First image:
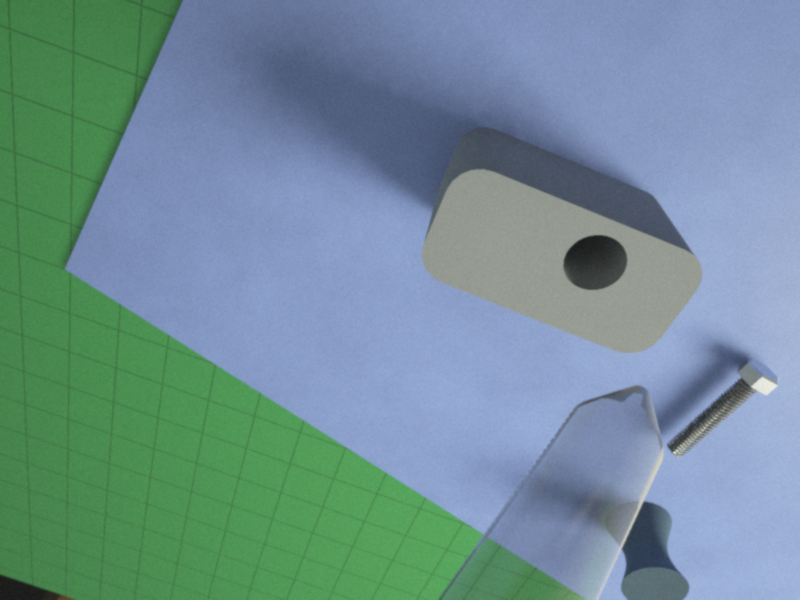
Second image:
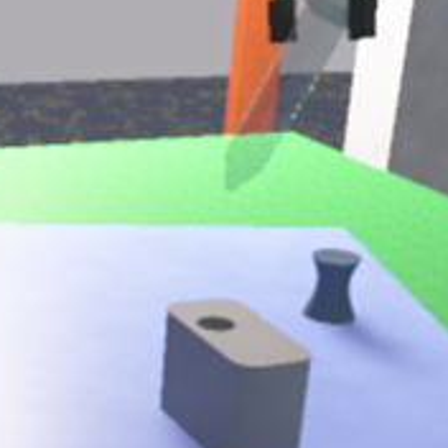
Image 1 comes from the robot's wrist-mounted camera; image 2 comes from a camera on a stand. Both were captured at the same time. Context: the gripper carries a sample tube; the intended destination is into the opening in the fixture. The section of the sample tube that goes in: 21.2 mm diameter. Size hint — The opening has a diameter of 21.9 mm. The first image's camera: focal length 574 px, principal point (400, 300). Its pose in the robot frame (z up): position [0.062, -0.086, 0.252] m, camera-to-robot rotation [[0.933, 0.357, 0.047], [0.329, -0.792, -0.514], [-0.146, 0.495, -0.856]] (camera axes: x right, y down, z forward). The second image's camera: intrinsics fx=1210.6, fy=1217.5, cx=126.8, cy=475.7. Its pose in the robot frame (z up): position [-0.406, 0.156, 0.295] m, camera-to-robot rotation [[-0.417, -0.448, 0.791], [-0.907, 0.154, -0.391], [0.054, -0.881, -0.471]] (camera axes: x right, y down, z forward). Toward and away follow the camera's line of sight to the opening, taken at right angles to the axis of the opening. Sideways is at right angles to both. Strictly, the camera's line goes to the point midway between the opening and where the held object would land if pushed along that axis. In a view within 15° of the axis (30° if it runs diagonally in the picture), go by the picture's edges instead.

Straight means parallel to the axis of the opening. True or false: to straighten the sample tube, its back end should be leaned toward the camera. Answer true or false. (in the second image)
false

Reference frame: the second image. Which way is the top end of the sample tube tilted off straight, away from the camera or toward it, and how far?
Toward the camera, 18.7 degrees

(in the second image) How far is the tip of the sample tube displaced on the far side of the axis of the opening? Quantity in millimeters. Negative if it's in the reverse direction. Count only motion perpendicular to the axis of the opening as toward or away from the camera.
0.2

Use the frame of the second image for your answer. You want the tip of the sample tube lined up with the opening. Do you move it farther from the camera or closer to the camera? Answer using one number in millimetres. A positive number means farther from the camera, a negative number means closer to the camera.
-0.2

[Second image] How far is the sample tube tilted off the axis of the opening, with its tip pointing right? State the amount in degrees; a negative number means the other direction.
-21.4

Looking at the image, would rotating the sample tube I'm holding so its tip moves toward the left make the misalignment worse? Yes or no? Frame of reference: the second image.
Yes
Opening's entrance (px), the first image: (594, 263)
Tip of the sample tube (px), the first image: (639, 394)
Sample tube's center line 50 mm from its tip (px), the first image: (557, 534)
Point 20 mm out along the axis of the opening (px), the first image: (603, 290)
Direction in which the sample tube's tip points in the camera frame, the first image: [0.59, -0.41, 0.69]
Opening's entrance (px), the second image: (216, 323)
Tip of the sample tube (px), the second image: (228, 188)
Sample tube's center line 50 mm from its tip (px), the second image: (273, 109)
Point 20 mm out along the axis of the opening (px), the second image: (219, 288)
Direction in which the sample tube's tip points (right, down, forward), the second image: [-0.38, 0.60, 0.70]
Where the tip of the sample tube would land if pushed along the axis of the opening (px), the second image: (215, 323)
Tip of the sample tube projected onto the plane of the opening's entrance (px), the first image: (595, 263)

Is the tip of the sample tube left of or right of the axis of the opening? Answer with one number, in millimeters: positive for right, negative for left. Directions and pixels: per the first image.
0.3
